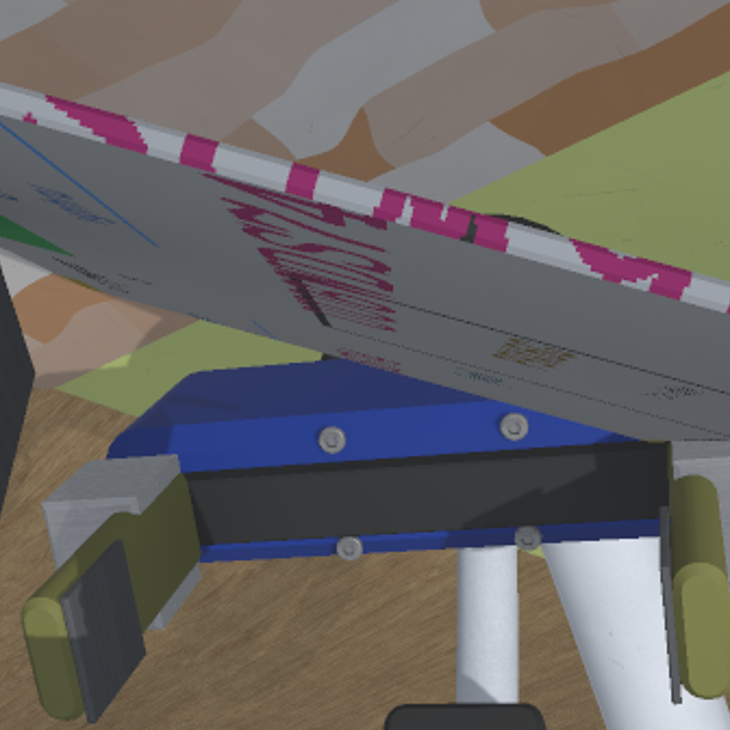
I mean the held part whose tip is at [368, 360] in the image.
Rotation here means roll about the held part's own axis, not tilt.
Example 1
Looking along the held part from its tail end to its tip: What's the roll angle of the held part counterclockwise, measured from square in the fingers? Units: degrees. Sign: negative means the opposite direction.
-14
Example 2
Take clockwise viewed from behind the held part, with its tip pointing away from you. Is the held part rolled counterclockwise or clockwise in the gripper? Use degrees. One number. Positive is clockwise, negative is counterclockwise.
14
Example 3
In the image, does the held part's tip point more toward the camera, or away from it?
Away
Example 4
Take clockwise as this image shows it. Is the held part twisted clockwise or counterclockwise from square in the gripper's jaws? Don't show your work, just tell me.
Clockwise
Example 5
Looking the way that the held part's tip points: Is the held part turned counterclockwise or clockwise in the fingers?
Clockwise
